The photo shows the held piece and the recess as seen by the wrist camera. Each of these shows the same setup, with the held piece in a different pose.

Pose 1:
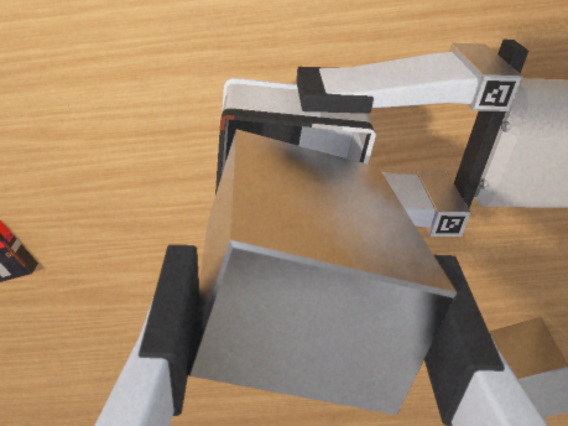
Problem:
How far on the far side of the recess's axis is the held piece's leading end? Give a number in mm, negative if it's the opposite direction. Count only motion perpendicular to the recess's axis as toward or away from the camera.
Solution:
0
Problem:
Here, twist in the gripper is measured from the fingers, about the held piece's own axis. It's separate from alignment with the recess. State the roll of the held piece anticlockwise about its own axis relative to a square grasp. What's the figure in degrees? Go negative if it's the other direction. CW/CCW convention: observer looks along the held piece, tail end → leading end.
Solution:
-15
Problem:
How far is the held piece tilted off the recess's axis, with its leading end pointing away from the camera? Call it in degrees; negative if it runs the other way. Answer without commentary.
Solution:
+13
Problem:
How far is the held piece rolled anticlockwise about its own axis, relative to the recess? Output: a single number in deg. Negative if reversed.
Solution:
-11
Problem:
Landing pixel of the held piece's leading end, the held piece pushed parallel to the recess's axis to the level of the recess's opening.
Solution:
(291, 166)

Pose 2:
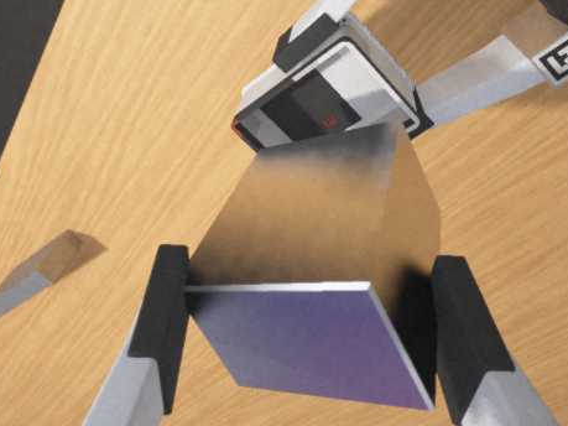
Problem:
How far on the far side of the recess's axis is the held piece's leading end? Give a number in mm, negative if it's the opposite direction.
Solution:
+12
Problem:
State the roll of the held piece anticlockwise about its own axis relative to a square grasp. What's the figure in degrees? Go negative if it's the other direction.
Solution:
+30
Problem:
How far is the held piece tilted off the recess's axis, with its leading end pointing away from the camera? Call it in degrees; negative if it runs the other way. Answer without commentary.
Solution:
0
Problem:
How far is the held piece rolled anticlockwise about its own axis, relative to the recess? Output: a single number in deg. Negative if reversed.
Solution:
-16
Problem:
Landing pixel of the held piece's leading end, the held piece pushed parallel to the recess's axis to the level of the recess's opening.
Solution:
(346, 152)

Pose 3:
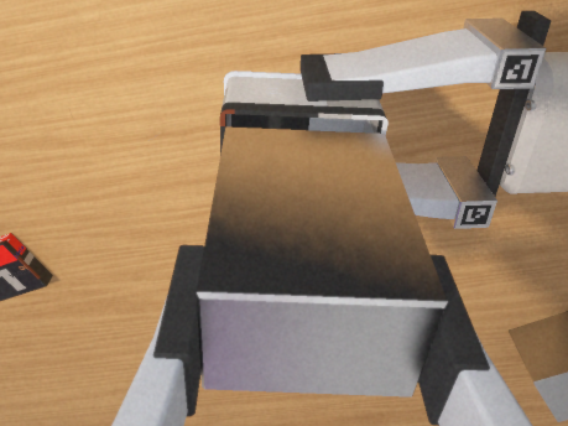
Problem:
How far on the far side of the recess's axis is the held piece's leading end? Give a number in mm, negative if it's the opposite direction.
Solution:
0
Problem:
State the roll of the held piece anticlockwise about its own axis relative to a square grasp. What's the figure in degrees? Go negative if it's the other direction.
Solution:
0
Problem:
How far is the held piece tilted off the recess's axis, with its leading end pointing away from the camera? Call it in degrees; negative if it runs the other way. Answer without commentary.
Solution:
0
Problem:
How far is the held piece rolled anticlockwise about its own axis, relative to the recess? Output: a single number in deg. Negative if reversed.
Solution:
0
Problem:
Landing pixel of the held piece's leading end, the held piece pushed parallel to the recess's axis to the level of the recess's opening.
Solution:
(300, 161)

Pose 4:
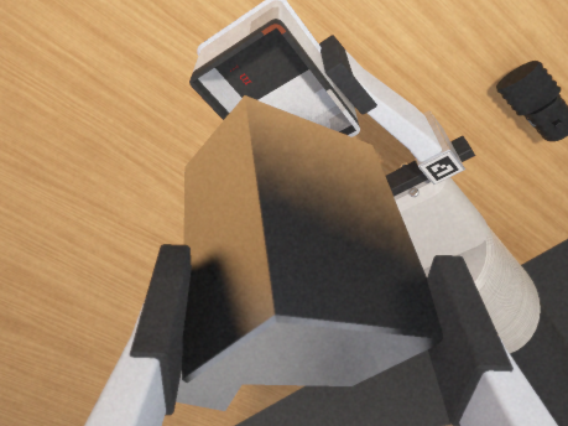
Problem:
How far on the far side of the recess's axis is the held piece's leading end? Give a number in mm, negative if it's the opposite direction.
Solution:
+3
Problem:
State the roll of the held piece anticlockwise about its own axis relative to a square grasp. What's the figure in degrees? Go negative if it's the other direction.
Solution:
-33
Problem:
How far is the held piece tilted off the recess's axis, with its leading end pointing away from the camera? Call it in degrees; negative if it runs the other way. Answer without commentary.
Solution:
-11
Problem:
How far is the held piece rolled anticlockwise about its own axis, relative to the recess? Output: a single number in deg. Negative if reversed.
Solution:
+20
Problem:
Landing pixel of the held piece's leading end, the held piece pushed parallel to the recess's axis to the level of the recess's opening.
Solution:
(280, 113)

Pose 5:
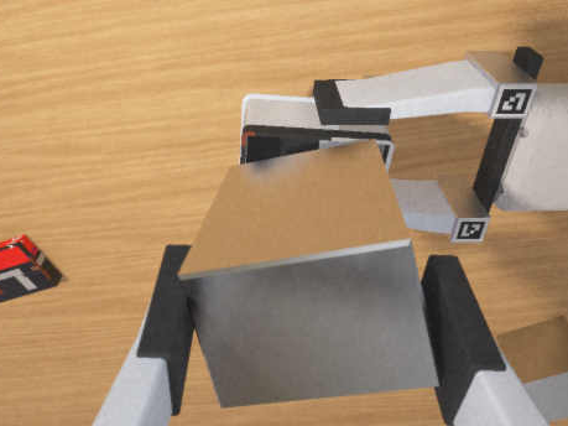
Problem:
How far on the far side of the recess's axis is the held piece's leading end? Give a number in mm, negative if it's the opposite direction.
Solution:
-5
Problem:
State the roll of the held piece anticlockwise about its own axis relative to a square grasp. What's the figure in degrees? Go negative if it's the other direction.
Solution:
+17
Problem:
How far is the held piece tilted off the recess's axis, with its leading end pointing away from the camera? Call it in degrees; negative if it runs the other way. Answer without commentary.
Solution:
+17
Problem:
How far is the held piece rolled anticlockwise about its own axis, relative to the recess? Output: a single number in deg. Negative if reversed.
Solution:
+19
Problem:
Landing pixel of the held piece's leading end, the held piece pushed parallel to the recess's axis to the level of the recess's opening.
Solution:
(309, 171)

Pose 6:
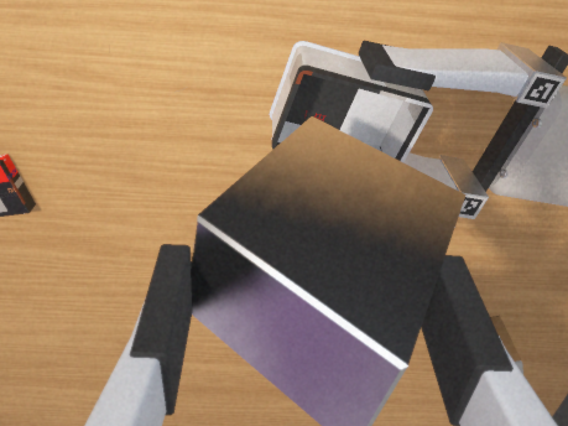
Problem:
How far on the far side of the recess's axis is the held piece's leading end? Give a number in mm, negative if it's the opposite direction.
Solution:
-1
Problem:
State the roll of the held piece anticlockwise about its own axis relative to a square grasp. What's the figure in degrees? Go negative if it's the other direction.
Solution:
-9
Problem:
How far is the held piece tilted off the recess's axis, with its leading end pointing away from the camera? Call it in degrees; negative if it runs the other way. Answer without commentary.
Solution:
+15
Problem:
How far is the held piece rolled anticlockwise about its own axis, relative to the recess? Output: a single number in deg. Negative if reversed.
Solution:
+6
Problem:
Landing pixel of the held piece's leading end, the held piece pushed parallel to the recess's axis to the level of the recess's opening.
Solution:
(350, 127)
